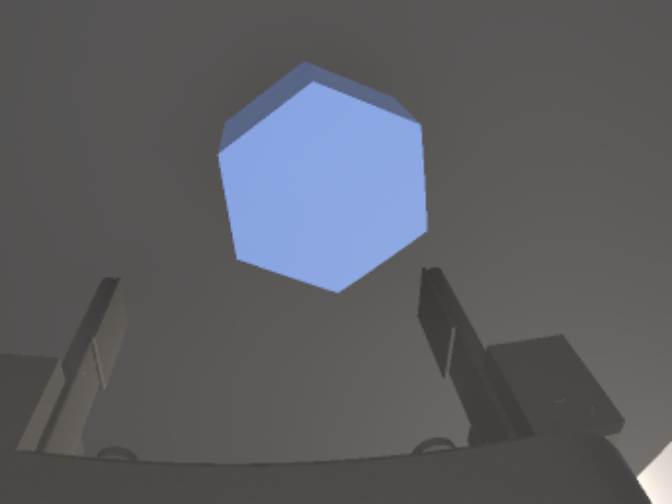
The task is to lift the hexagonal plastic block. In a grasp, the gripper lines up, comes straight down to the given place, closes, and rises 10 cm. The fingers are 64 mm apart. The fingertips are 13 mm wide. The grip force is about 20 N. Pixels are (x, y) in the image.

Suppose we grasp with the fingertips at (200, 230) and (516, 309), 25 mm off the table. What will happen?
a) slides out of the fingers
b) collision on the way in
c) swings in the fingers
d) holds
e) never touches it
e
